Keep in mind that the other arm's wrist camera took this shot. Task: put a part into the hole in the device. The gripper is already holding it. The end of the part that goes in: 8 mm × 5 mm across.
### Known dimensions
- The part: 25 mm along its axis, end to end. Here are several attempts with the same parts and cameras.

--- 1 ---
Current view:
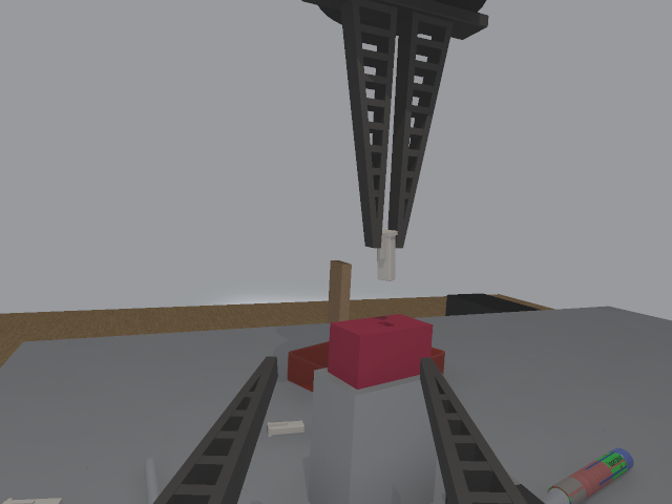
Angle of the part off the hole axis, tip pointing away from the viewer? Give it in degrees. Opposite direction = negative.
+9

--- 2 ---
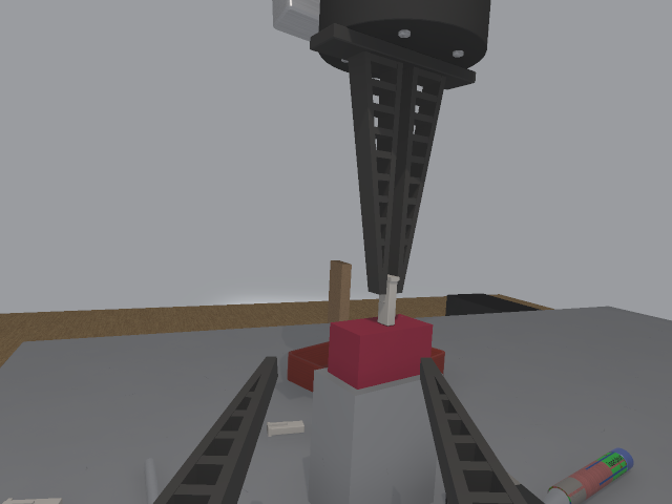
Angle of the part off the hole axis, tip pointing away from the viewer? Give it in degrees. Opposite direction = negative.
0

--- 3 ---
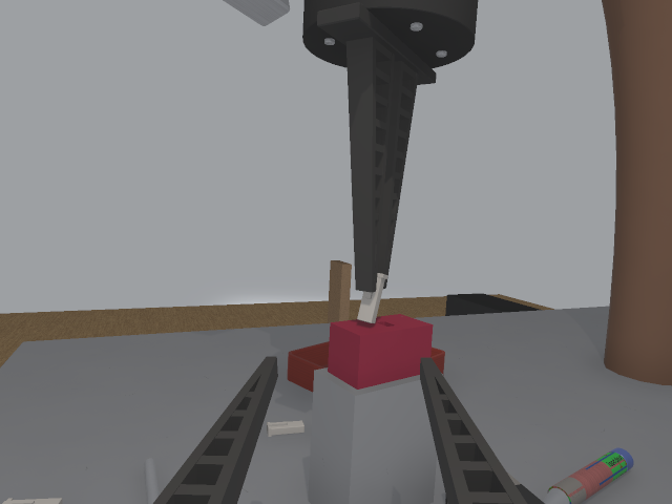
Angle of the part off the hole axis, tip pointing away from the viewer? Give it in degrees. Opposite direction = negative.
-11

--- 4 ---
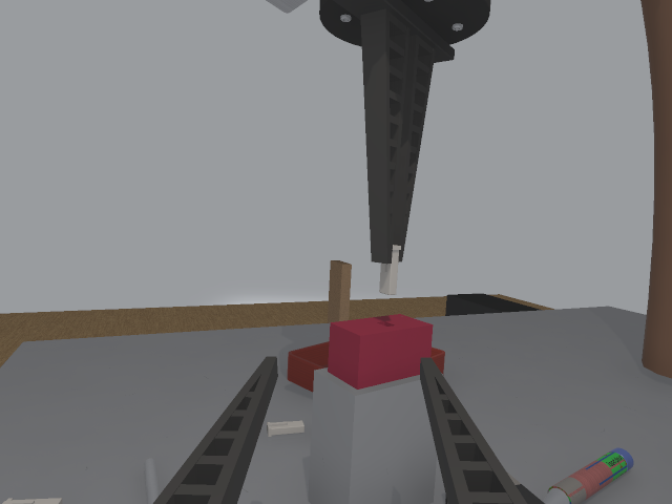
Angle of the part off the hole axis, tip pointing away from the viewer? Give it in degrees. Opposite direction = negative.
0

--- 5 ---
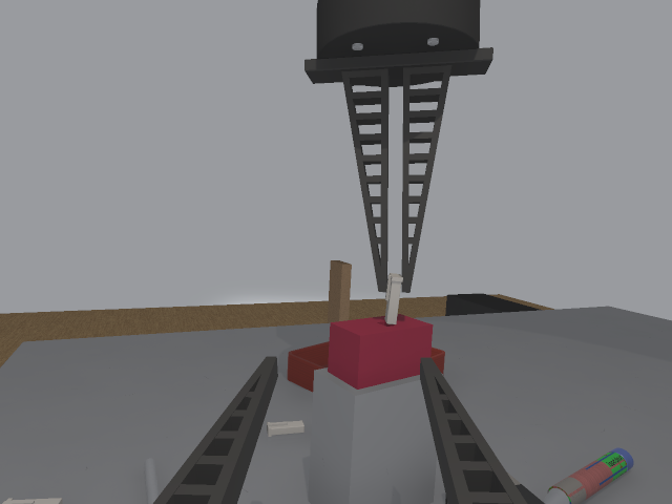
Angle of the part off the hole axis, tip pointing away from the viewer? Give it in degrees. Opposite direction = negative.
+3

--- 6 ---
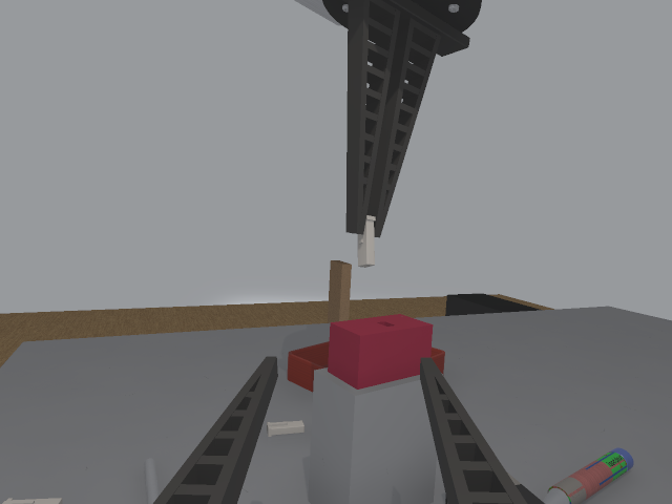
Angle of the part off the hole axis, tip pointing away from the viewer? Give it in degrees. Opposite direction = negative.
-17

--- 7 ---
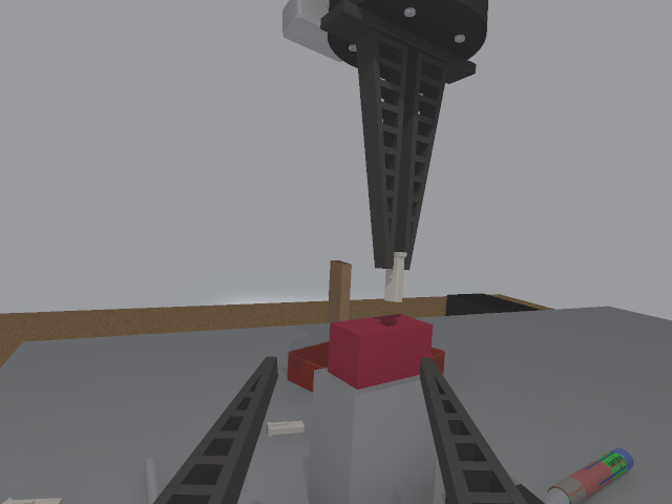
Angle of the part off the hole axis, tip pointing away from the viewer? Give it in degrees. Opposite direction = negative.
-8

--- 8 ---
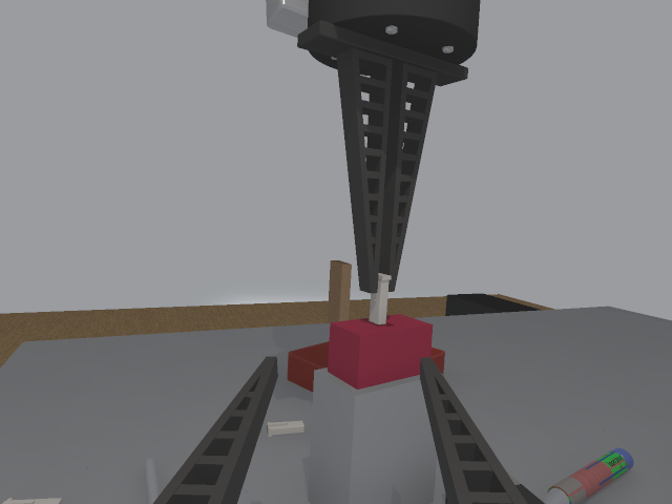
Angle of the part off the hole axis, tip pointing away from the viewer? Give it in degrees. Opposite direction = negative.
0
